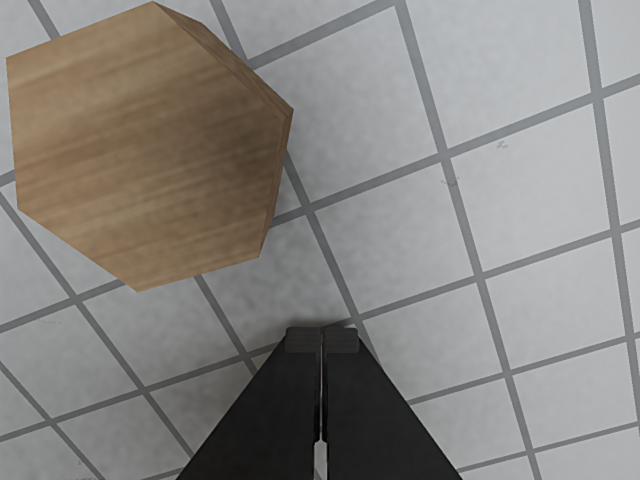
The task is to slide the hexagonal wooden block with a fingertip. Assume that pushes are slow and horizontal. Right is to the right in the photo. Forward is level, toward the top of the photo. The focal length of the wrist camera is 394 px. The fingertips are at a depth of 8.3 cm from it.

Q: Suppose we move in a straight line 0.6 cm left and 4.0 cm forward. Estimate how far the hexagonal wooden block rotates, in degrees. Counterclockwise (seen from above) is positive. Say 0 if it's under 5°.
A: 34
